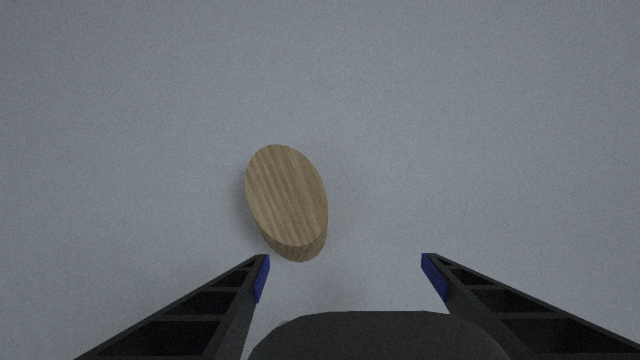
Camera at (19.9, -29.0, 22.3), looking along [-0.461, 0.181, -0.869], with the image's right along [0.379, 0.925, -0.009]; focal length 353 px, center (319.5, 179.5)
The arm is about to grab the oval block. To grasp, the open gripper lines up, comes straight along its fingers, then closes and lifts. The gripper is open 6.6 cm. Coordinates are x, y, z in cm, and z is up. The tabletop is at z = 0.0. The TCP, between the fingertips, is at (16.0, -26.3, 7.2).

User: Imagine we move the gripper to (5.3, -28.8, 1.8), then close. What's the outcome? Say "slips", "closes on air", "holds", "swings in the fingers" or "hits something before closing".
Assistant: hits something before closing

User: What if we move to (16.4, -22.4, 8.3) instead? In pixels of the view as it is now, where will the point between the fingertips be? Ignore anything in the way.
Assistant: (436, 227)

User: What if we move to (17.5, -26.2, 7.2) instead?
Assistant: (364, 292)

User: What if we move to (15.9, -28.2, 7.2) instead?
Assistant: (304, 274)
